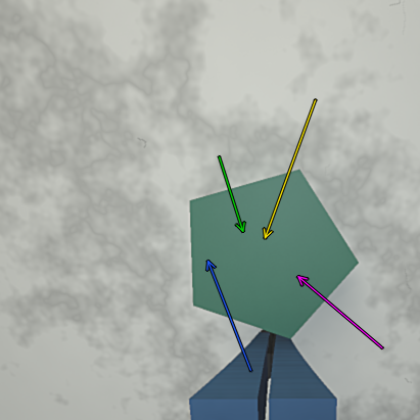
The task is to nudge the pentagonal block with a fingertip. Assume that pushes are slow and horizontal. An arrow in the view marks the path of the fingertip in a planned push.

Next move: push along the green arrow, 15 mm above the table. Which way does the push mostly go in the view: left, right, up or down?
down

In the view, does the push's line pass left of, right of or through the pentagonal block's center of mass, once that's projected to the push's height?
Left of it

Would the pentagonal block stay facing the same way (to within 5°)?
No
